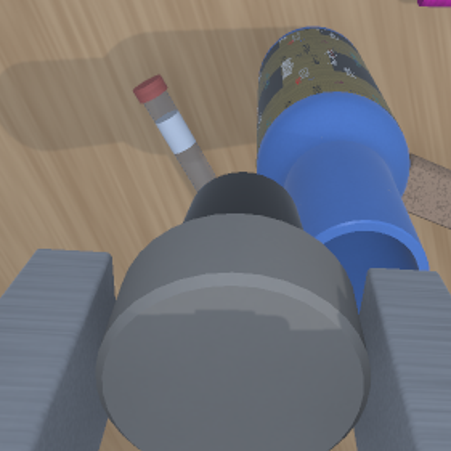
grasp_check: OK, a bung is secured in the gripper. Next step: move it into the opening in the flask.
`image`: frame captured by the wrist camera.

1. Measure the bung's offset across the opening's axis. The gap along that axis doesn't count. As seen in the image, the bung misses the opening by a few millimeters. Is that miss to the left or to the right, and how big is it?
To the left, 20 mm
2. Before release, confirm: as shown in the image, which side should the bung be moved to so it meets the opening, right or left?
Right
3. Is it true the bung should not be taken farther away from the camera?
No
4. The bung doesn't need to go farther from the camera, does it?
Yes, it does.
